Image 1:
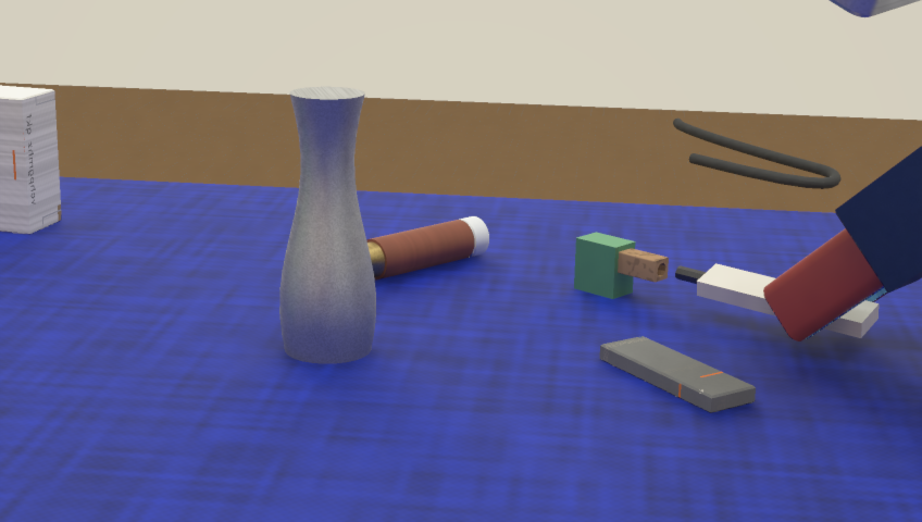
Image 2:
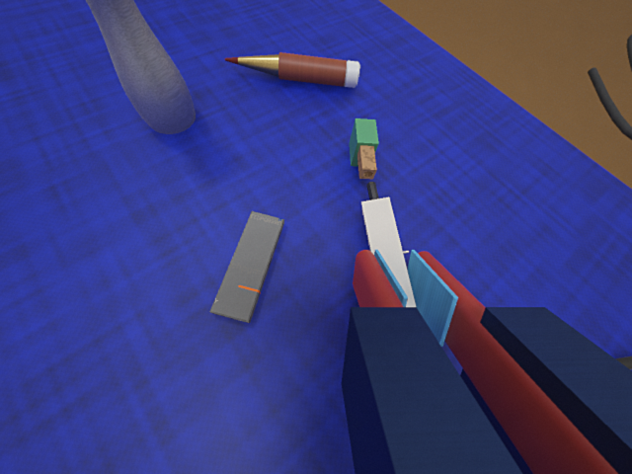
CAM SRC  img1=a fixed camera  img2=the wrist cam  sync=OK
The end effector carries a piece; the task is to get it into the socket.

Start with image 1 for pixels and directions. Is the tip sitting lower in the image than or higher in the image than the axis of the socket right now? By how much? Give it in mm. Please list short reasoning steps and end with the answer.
Tip at (678, 272), socket at (661, 269)
Gap along the axis ≈ 6.4 mm
Pushed straight in, it lands at (663, 268)
Its miss has a component of 1.7 px up in the image
Scale that way ≈ 2.84 px/mm
Offset = 1.7 / 2.84 = 0.6 mm
Final answer: higher, 0.6 mm

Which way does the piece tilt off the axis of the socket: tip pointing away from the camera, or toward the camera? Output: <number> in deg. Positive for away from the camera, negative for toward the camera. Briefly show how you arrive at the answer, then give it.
Tip at (678, 272)
50 mm back along its center line: (811, 306)
If it were straight, that would be at (804, 304)
The difference has a component of 8.5 px away from the camera
At about 1.43 px/mm, that's 8.5 / 1.43 = 5.9 mm
Its back end leans asin(5.9 / 50) = 7° that way, so its tip points toward the camera
Final answer: -7

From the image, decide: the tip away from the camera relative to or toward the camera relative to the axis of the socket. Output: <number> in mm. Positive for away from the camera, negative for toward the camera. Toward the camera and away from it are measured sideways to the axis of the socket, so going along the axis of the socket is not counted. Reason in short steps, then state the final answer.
Image 1: tip at (678, 272), socket at (661, 269)
Image 2: tip at (370, 183), socket at (367, 174)
Let g be the gap along the axis, d the offset away from image 1's camera, and s the offset downward in image 1
s ≈ -0.6 mm
In image 1 it looks 5.9 mm out along the axis: 0.84 g + 0.55 d = 5.9
In image 2 it looks 1.1 mm across the axis (right is positive): 0.8 d - 0.61 s = 1.1
Solving: g = 6.4 mm, d = 0.9 mm
Final answer: 0.9
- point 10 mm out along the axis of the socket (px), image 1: (685, 275)
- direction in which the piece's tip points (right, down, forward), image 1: [-0.80, -0.22, 0.56]
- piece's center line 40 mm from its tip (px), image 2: (386, 256)
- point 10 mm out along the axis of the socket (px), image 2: (369, 189)
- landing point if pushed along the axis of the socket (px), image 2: (369, 174)

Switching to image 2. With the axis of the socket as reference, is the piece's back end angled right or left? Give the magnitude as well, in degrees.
right, 5°

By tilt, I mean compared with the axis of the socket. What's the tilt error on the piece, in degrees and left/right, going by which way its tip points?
5° left
